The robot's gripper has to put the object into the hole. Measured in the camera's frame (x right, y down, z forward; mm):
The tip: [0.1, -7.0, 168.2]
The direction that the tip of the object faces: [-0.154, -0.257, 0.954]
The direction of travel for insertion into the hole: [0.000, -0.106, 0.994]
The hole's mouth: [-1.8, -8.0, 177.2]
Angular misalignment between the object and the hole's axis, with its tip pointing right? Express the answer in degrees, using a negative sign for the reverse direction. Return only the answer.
-9
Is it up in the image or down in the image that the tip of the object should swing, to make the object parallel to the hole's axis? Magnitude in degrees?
Down, 9 deg
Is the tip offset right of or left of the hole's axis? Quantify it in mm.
Right, 1.8 mm
